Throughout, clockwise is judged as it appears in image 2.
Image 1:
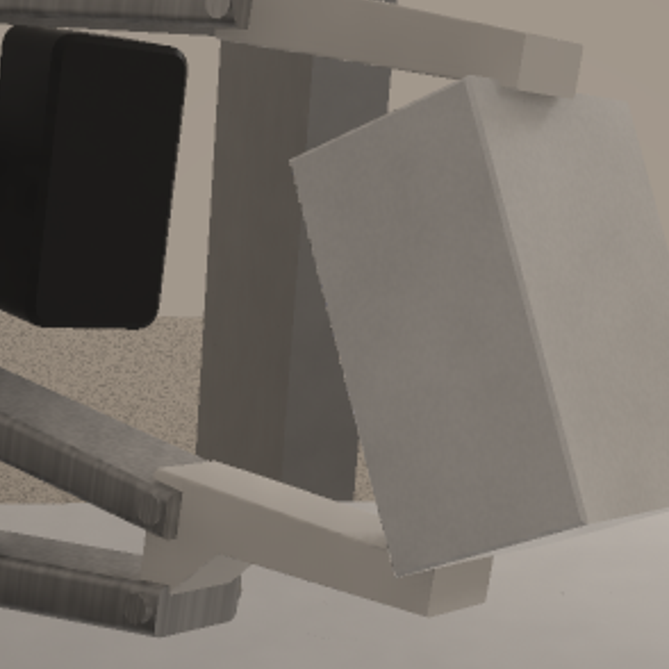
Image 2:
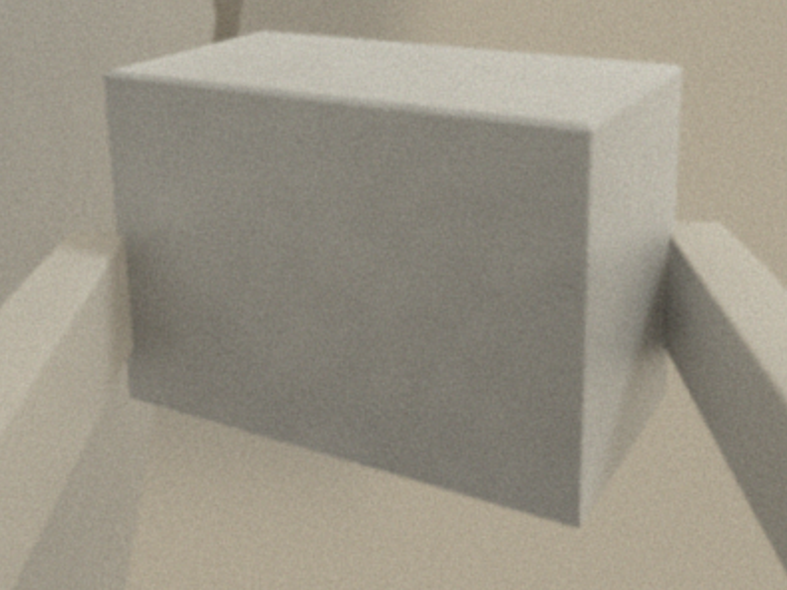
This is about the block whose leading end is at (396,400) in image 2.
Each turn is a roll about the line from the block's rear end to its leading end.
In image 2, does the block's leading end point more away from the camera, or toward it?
Away

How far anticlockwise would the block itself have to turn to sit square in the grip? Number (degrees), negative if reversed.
29

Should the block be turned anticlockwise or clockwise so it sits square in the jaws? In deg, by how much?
29° anticlockwise
